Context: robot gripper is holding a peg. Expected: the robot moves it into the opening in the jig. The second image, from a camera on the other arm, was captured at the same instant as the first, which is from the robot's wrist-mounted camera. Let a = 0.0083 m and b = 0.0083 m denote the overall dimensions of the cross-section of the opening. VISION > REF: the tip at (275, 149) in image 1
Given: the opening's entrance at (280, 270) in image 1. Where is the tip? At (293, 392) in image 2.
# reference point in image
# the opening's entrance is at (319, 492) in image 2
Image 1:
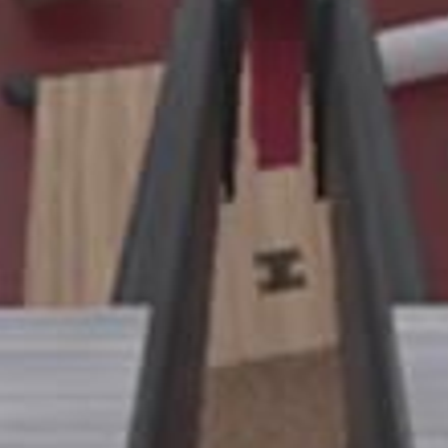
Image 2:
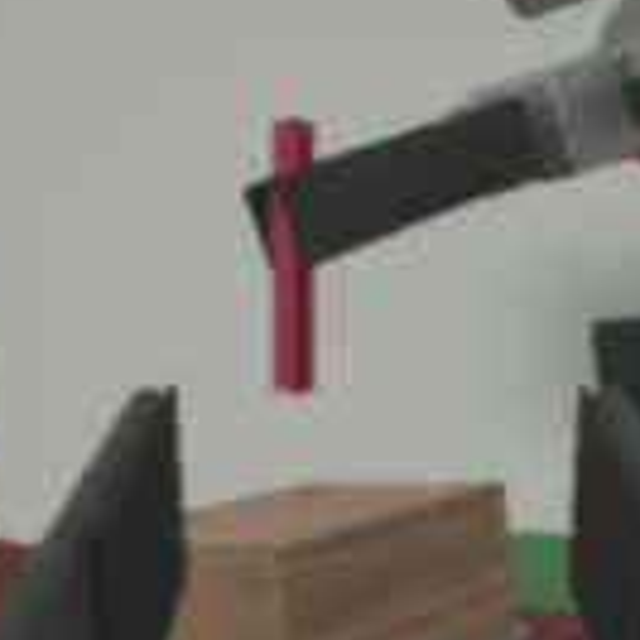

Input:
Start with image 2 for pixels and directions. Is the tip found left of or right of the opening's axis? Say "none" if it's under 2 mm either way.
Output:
Left
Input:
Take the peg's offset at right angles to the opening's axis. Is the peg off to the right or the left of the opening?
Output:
It's off to the left.
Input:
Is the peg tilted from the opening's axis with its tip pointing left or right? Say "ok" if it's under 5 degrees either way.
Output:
Left
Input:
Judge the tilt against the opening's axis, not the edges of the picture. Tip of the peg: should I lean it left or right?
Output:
Right.
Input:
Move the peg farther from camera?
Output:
Yes
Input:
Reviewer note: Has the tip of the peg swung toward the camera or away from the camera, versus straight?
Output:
The tip has swung 6.4° toward the camera.
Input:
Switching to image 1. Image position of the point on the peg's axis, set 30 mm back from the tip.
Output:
(275, 25)
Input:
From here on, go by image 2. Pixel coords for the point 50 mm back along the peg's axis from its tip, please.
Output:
(293, 182)
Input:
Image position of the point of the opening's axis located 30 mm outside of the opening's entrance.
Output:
(305, 366)
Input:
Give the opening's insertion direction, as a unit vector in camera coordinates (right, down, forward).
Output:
[0.11, 0.99, 0.04]
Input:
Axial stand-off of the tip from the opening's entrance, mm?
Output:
24.3 mm
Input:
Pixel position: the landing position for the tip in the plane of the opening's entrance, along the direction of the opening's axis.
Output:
(304, 495)
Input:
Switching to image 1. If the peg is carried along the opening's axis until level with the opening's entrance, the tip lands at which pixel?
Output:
(279, 248)
